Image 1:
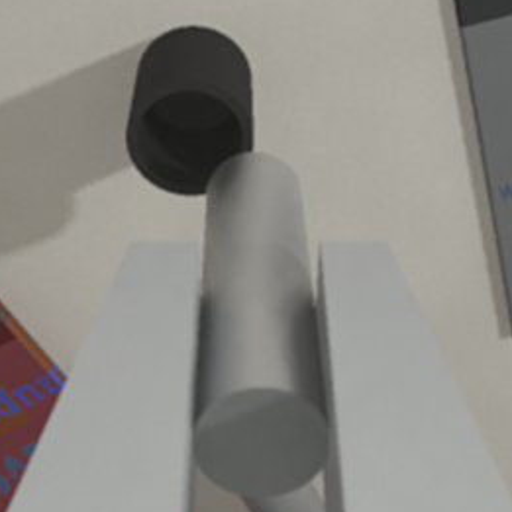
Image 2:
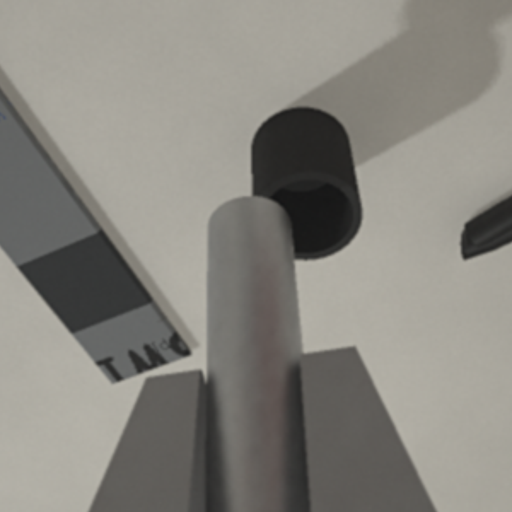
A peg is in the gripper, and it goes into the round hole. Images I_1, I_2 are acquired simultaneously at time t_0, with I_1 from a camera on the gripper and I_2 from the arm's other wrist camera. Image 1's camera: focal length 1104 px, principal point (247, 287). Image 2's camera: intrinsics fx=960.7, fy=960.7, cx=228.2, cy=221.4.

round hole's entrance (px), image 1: (190, 140)
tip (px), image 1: (254, 196)
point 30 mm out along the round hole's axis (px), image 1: (181, 254)
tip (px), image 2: (249, 228)
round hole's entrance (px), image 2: (307, 217)
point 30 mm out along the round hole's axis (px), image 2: (321, 346)
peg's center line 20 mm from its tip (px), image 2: (253, 323)
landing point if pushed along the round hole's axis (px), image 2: (248, 202)
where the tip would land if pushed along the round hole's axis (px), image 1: (253, 171)

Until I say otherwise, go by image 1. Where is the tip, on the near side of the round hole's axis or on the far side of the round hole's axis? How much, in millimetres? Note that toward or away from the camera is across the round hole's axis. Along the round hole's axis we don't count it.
far side, 5 mm

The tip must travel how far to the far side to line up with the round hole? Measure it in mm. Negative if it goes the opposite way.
-5

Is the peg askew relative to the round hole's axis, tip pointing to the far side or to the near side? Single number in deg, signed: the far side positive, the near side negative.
+4

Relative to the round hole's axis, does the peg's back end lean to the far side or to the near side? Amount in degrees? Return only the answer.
near side, 4 degrees

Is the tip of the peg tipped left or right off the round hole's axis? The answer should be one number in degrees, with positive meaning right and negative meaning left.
0

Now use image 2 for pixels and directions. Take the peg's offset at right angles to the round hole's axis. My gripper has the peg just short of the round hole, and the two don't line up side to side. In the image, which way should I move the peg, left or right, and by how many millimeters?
Right, 9 mm

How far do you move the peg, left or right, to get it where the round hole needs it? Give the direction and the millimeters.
9 mm right
